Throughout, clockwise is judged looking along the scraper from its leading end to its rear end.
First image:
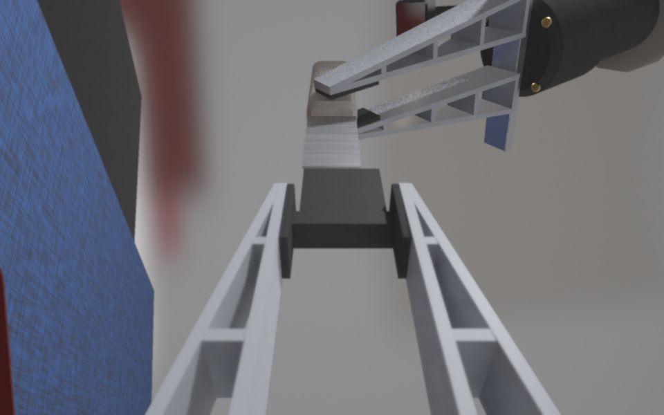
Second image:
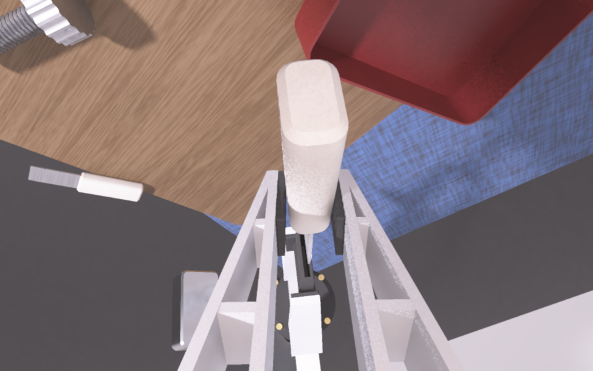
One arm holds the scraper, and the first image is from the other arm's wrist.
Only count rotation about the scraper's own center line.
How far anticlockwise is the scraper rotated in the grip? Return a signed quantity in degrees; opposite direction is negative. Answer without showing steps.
-6
